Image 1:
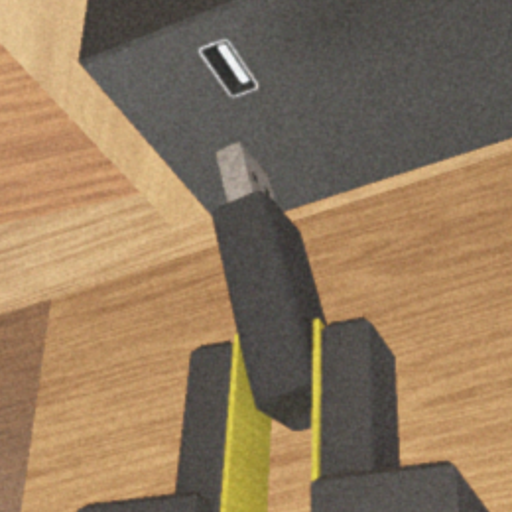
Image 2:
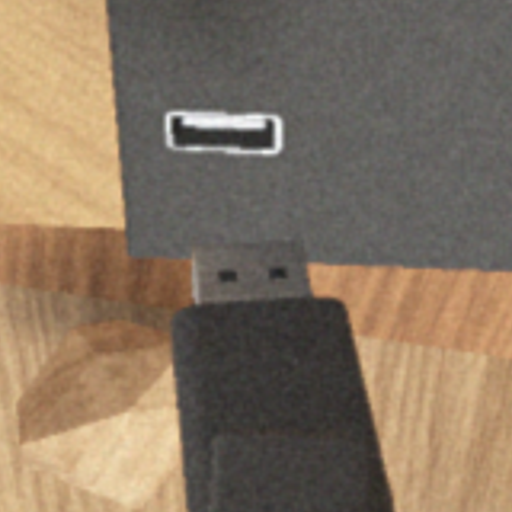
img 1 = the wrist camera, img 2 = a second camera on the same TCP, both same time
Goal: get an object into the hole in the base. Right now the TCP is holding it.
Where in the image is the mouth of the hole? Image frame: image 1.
x=229, y=69
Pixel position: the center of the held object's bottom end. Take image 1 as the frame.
x=242, y=163
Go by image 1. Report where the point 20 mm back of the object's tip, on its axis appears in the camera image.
x=268, y=264
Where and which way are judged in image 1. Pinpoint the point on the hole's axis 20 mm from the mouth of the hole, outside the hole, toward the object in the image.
x=230, y=150
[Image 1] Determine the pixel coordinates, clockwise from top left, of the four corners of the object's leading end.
x=215, y=151, x=239, y=140, x=268, y=174, x=244, y=184
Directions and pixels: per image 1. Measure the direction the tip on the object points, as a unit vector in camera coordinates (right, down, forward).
[-0.25, -0.80, 0.55]
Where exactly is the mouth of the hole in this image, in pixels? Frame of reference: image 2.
x=223, y=132
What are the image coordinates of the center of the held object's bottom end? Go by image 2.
x=246, y=256
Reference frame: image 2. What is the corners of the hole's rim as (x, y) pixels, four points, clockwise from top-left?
x=169, y=114, x=277, y=118, x=276, y=150, x=171, y=146
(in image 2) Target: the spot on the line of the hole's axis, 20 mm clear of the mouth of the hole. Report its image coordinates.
x=211, y=257
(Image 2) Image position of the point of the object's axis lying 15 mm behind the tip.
x=262, y=352
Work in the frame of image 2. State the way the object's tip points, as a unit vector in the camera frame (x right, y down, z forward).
[-0.15, -0.63, 0.76]
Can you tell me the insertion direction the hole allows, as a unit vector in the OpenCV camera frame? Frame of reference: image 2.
[0.02, -0.72, 0.69]
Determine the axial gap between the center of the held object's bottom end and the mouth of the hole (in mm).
20
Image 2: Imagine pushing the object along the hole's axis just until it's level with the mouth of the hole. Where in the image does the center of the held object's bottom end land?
x=255, y=132
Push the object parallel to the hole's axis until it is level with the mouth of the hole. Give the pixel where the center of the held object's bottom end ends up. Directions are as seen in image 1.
x=240, y=82
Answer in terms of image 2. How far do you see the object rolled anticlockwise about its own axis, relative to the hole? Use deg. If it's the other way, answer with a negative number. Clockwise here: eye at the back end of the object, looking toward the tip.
-1.2
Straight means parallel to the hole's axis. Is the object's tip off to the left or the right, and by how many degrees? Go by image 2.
The left, 8.8°
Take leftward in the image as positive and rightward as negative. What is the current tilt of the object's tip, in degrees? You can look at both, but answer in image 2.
8.8°
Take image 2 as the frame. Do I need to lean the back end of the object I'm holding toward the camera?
No.
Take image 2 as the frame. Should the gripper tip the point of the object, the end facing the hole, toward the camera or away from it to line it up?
Toward the camera
